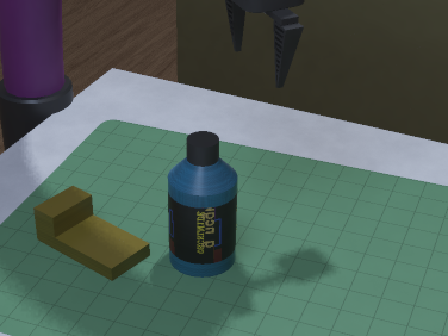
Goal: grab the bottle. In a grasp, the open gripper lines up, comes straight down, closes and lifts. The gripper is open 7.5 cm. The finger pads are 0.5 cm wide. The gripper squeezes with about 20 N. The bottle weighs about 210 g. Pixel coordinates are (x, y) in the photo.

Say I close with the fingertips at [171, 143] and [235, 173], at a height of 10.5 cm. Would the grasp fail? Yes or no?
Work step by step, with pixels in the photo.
Way in: clear.
The fingers overlap it by 2.0 cm from their tips.
Width at the pads: 2.8 cm
Once gripped, the pads press on it head-on.
Weight: about 210 g
Center of mass: [202, 211], 0.2 cm horizontally from the middle of where it's gripped
The pads can hold that.
Answer: No
